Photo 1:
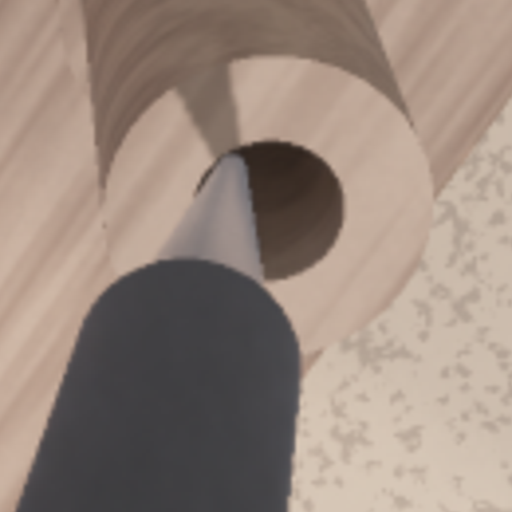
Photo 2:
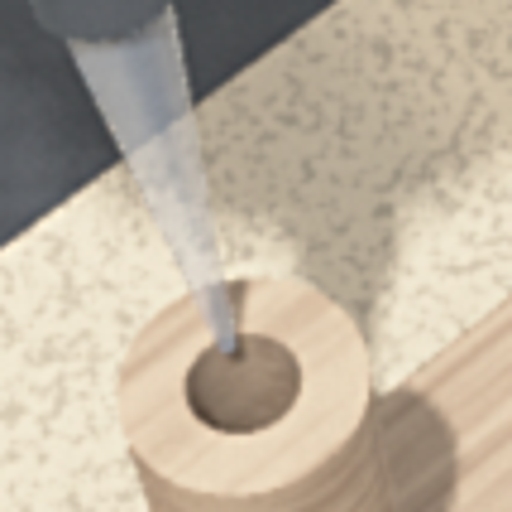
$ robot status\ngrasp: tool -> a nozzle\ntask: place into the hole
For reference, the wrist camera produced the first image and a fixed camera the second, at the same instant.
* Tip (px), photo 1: x=232, y=168
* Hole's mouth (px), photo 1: x=268, y=211
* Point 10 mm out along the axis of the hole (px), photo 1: x=282, y=274
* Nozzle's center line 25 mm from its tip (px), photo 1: x=207, y=278
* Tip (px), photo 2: x=227, y=344
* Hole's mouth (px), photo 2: x=243, y=383
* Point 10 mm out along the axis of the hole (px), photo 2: x=226, y=319
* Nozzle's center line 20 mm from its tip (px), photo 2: x=172, y=180
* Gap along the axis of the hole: 0.3 mm
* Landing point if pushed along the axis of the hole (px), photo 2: x=228, y=346
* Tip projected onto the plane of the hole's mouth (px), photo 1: x=231, y=166
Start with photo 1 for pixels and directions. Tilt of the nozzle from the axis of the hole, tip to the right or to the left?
Right
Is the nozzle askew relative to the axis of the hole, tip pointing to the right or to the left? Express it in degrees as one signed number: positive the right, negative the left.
6
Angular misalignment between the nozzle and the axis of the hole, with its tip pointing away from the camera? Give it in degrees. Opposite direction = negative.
10
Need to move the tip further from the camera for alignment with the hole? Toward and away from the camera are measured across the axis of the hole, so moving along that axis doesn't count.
Yes
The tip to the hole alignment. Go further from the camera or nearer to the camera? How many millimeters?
3.9 mm further
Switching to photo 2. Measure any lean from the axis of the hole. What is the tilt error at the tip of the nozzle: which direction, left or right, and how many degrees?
Right, 3°
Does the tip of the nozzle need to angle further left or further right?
Further left
